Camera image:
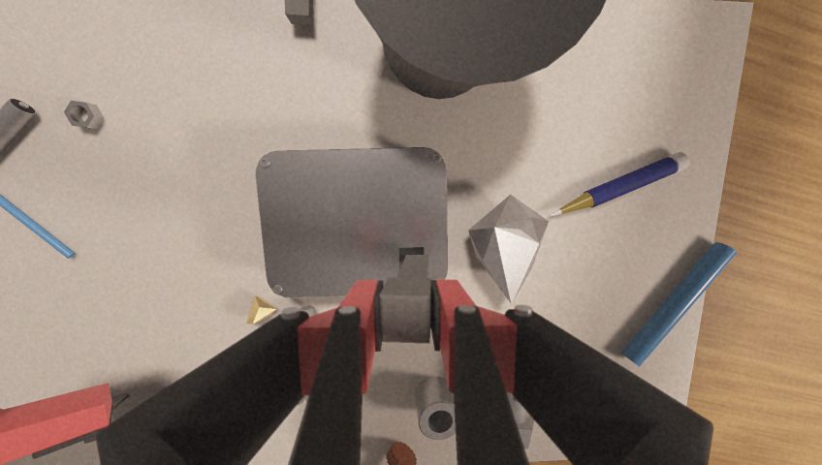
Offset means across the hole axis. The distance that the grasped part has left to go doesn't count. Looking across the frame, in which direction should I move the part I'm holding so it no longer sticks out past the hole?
To the left.
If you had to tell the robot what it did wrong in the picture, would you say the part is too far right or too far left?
I'd say it's too far right.
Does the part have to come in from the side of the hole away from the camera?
Yes
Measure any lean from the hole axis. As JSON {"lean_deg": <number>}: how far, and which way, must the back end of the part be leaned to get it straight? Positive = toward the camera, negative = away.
{"lean_deg": -3}
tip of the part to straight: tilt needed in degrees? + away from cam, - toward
-3°
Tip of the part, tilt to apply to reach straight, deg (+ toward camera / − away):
3°
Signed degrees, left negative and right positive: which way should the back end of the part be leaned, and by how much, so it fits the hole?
+8°
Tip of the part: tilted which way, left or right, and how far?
8° to the right
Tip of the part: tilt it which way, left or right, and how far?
8° to the left
